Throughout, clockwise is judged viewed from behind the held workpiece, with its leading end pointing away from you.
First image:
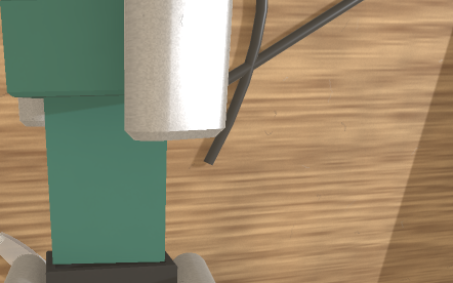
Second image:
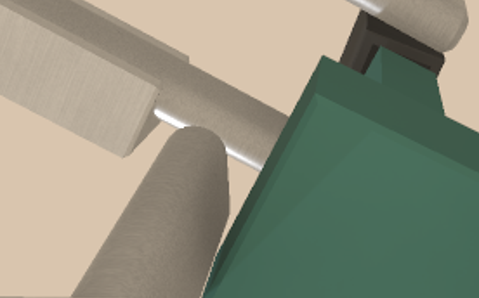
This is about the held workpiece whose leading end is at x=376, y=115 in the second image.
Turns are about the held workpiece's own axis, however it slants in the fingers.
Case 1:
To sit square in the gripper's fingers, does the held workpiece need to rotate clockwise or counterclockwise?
counterclockwise
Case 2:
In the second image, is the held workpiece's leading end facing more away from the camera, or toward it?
away
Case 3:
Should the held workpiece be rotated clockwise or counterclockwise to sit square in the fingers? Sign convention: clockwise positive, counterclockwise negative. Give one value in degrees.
-27
